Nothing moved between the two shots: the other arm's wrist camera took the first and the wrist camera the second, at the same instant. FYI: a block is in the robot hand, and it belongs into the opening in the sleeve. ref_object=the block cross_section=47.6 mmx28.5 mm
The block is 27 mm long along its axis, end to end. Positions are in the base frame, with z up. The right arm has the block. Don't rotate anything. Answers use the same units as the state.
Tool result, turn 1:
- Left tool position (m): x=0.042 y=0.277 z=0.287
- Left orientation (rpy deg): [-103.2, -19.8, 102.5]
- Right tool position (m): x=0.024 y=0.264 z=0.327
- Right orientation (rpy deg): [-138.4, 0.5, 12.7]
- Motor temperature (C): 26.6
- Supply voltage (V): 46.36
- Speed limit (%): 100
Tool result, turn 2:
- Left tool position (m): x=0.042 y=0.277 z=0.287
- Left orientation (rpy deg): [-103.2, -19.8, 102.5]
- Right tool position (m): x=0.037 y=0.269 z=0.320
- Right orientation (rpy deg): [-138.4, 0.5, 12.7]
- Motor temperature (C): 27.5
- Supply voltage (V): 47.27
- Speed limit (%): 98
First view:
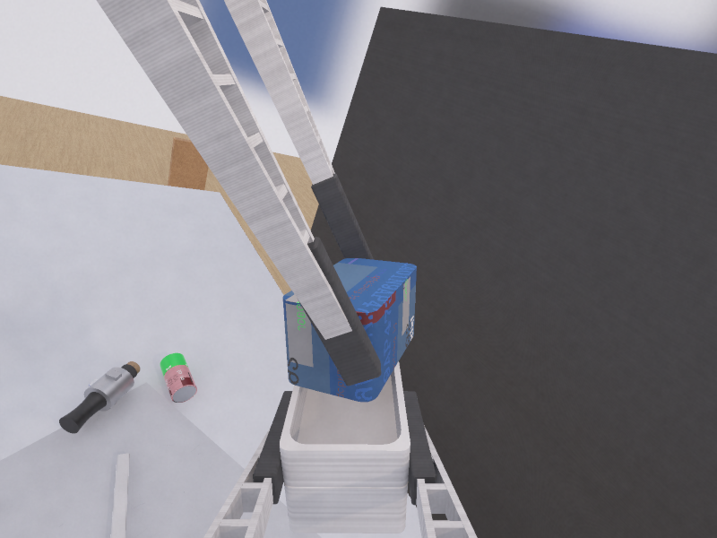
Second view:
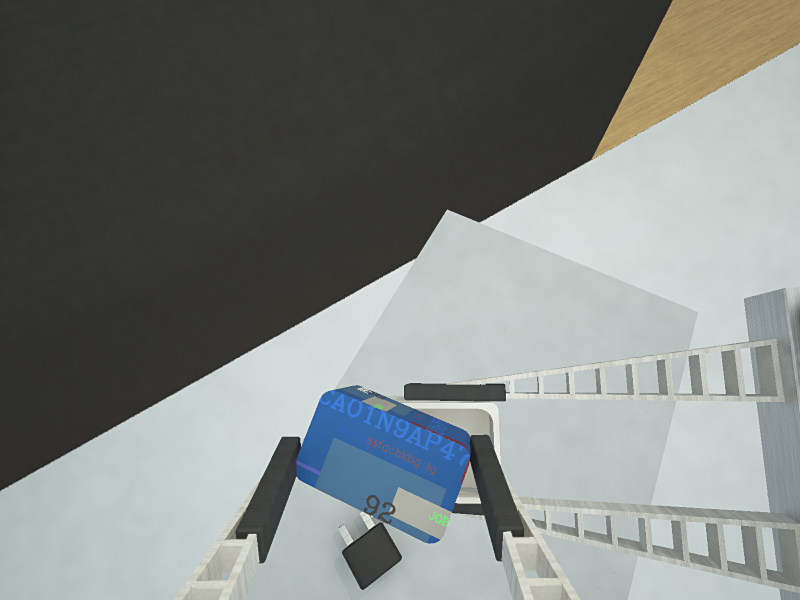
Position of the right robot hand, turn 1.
x=0.024 y=0.264 z=0.327
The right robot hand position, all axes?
x=0.037 y=0.269 z=0.320
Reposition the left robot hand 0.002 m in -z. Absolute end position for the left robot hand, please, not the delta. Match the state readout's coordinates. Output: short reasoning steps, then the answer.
Now at x=0.042 y=0.277 z=0.287
Move by x=0.000 y=0.000 z=-0.002
x: 0.042 + 0.000 = 0.042
y: 0.277 + 0.000 = 0.277
z: 0.287 - 0.002 = 0.285
So: x=0.042 y=0.277 z=0.285
